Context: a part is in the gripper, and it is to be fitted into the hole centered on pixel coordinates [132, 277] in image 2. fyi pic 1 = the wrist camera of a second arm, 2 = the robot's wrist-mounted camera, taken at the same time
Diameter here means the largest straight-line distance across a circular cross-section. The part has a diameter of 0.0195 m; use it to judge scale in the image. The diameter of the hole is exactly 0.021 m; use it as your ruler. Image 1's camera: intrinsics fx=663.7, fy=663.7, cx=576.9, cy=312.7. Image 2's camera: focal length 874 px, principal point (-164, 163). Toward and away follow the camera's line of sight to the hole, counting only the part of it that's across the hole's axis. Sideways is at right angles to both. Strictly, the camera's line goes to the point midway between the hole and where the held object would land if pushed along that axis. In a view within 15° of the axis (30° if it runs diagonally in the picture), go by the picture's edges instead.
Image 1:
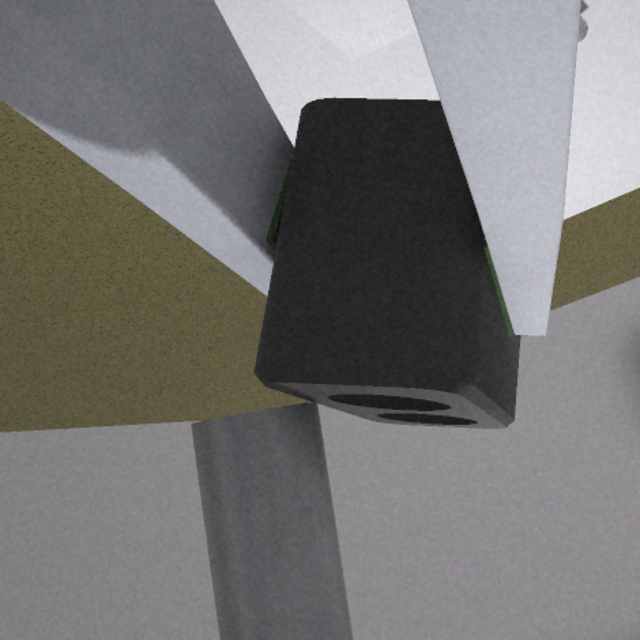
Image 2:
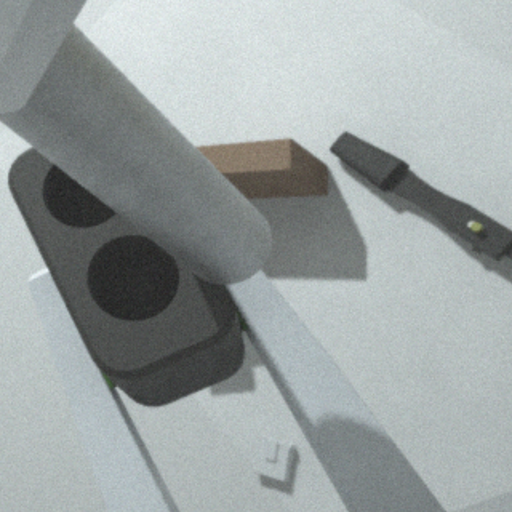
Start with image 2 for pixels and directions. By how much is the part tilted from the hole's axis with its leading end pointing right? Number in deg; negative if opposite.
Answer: 14
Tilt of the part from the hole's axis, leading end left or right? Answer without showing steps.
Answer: right
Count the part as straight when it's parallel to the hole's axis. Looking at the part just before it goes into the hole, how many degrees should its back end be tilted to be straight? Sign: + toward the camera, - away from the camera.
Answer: +9°
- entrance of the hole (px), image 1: (390, 403)
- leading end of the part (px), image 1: (256, 412)
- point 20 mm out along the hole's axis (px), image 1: (375, 523)
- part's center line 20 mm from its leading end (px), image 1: (273, 530)
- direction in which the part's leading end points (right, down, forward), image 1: [-0.19, -0.98, 0.09]
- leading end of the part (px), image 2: (226, 243)
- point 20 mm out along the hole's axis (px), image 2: (117, 253)
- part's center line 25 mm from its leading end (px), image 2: (181, 203)
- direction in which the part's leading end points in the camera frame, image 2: [0.66, 0.39, 0.64]
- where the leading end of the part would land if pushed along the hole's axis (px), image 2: (227, 247)
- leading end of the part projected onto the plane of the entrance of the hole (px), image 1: (259, 395)
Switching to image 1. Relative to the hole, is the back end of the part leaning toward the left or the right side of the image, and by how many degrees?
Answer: Toward the right side, 16 degrees
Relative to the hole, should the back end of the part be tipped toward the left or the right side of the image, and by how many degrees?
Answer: Toward the left side, 16 degrees
